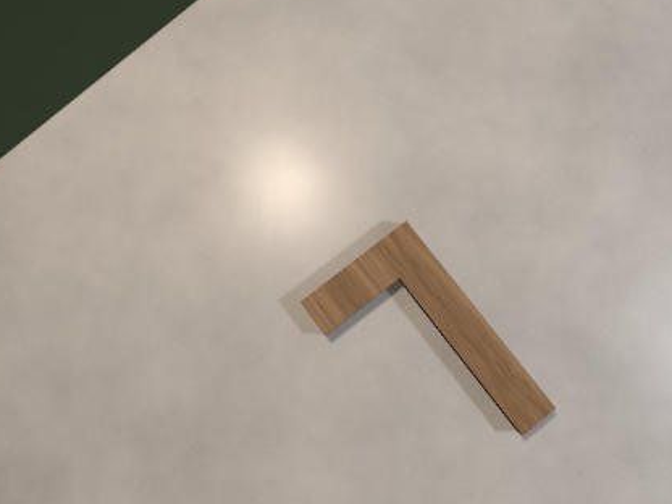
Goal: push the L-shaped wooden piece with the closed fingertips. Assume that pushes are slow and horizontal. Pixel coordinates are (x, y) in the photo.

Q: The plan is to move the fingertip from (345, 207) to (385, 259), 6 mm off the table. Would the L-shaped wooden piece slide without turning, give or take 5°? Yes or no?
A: Yes
